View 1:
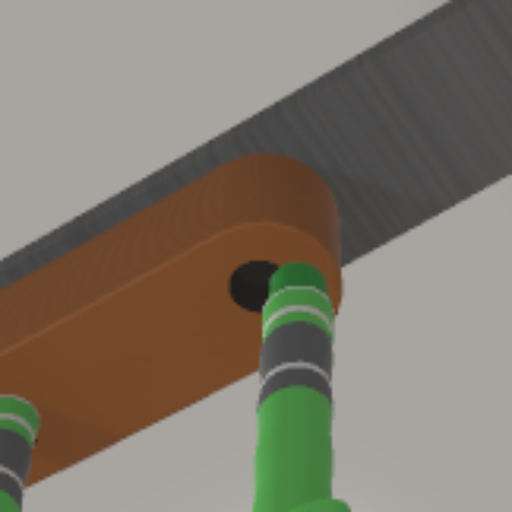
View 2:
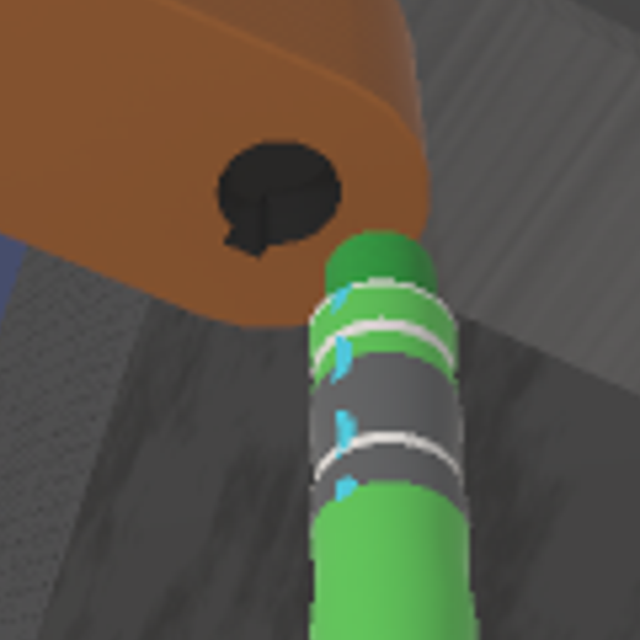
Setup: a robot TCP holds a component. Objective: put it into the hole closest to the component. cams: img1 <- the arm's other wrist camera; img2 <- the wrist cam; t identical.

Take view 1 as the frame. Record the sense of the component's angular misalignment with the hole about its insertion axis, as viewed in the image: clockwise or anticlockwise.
anticlockwise

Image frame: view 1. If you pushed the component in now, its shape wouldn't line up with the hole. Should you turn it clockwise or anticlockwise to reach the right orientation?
Turn it clockwise.

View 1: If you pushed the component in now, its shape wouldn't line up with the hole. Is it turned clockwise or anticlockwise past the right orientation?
It's turned anticlockwise past it.

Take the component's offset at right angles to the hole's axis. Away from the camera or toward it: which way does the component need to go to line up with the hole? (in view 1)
away

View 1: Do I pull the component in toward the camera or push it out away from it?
Push it out away from the camera, 4 mm.

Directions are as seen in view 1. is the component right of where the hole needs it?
yes

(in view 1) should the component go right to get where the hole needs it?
no

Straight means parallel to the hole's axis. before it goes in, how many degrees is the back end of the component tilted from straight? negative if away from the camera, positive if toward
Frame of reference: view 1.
-2°

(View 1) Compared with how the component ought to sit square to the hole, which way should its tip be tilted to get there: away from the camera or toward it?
Away from the camera

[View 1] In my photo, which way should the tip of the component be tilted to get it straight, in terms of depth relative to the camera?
Away from the camera
